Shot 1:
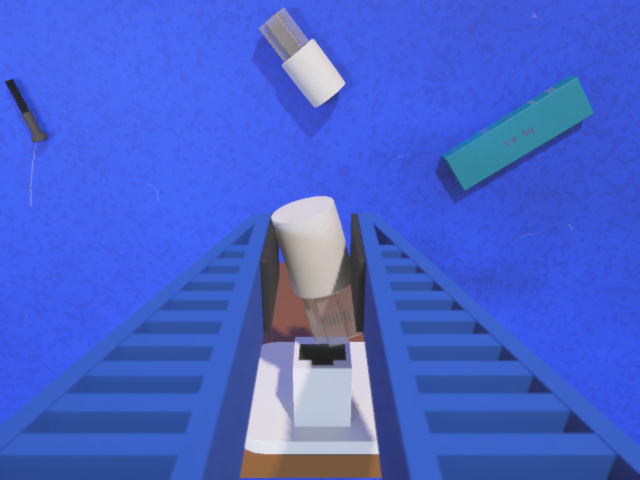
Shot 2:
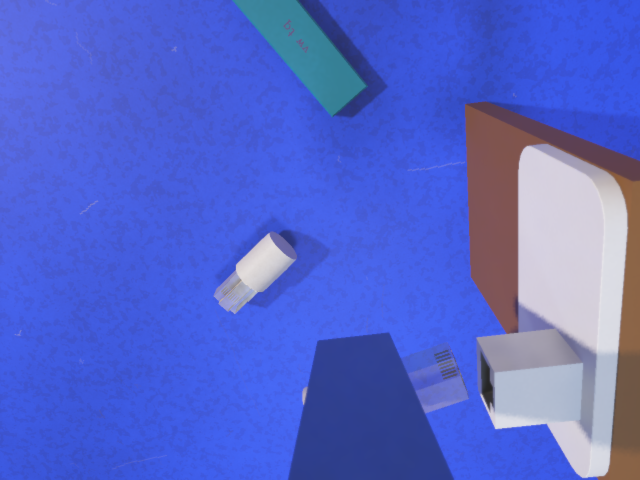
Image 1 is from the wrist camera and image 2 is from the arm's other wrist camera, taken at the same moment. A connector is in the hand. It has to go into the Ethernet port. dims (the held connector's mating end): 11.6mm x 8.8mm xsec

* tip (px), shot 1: [338, 332]
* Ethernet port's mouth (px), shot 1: [322, 352]
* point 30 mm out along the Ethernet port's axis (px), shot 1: [322, 247]
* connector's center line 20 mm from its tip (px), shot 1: [319, 266]
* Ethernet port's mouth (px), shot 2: [485, 381]
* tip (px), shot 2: [458, 369]
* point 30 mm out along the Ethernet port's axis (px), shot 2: [355, 395]
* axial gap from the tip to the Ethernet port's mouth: 6.0 mm
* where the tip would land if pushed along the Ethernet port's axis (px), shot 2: [485, 366]
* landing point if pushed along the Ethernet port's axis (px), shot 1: [338, 352]

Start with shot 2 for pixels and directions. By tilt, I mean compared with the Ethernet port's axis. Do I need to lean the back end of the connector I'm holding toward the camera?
Yes.

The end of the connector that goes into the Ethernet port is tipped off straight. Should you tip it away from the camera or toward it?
away

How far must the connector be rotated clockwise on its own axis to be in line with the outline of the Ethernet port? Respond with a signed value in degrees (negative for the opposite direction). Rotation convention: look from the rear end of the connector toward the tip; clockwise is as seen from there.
0

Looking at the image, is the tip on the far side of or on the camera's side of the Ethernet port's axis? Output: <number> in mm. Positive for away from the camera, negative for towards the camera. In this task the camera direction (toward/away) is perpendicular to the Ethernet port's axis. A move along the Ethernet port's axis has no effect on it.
-2.6

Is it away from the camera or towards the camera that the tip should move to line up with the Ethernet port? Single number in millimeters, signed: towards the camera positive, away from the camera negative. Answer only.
-2.6

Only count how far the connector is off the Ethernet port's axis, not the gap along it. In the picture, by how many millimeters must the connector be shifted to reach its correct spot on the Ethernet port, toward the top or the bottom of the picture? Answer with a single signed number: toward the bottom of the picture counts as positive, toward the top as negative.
+3.2 mm

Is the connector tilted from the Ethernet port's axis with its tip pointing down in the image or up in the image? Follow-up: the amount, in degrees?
12° up

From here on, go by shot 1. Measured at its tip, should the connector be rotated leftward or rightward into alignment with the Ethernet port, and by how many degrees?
Leftward, 15°
